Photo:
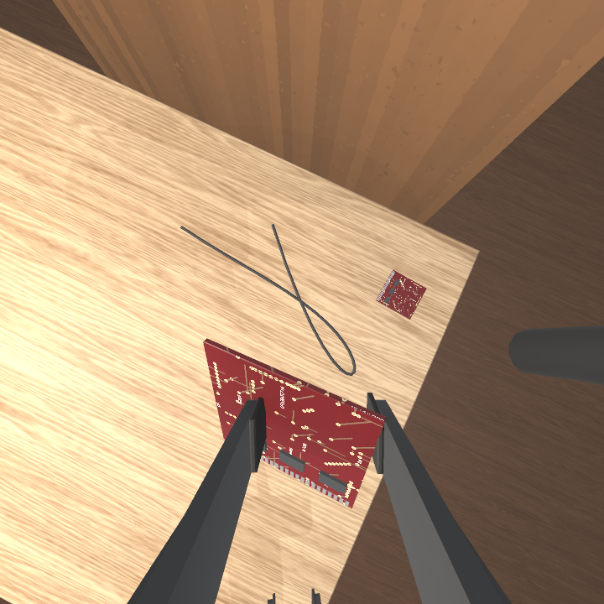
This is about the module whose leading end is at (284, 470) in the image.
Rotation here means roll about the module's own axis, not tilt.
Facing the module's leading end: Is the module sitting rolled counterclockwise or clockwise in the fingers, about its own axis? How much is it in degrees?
counterclockwise, 25°

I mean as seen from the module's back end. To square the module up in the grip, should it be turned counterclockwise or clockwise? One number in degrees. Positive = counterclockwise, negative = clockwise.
+25

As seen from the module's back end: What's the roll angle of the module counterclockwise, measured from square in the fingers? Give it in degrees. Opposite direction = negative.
-25

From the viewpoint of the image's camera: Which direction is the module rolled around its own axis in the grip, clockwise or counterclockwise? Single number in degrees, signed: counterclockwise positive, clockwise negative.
-25
